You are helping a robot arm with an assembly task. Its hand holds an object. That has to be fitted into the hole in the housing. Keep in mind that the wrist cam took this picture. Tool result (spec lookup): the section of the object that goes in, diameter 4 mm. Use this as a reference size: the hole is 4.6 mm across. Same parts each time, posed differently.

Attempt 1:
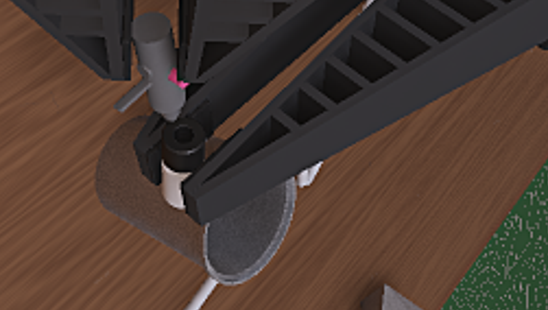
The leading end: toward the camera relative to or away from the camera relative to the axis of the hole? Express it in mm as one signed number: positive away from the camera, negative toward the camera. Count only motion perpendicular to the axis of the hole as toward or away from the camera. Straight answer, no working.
2.4
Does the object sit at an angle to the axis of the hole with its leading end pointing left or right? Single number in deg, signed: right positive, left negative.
8
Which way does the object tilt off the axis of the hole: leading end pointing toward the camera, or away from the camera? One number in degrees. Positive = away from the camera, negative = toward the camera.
0
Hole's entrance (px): [183, 134]

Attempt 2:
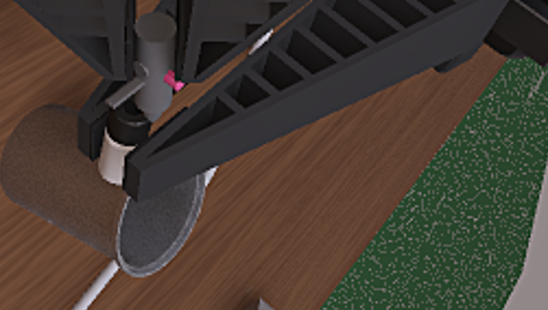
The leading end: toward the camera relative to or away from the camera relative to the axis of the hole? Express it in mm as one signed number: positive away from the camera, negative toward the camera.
-3.0
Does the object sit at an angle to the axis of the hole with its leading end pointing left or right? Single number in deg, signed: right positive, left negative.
8
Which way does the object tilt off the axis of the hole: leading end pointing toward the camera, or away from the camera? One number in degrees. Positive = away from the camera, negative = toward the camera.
4
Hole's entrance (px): [133, 106]

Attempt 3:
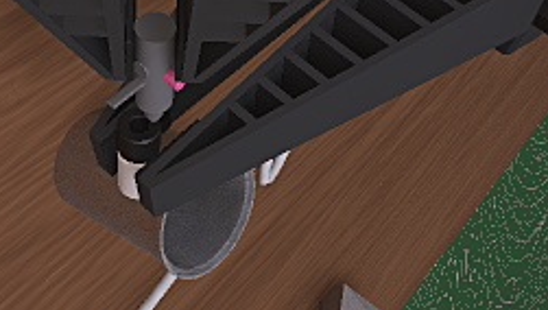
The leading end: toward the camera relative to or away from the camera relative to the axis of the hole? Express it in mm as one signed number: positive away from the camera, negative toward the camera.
0.1
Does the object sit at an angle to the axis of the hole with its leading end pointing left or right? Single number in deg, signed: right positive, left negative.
1
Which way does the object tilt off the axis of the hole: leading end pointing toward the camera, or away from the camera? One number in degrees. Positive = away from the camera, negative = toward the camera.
0
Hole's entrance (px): [139, 124]

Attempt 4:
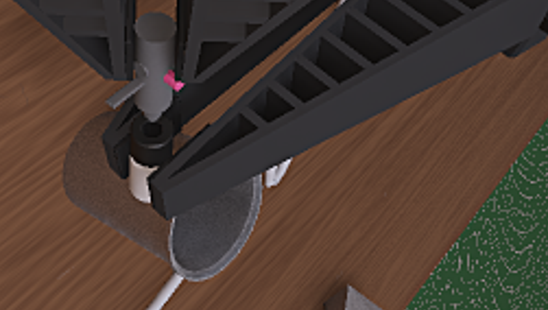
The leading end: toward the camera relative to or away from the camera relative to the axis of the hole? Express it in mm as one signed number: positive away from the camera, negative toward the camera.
0.0
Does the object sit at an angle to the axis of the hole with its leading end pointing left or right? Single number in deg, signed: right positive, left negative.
0
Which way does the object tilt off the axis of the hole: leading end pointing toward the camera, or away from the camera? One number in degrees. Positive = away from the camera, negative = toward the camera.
0
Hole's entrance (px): [152, 128]

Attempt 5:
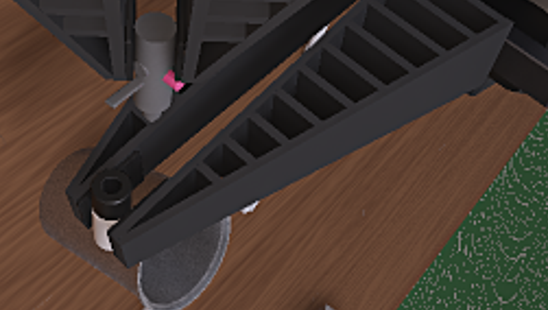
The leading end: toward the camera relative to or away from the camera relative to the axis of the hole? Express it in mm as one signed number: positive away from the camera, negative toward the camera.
2.7
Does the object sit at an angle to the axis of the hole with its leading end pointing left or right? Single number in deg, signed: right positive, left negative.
0
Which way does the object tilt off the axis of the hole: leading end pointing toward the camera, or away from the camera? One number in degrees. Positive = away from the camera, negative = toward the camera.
0
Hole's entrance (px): [111, 185]
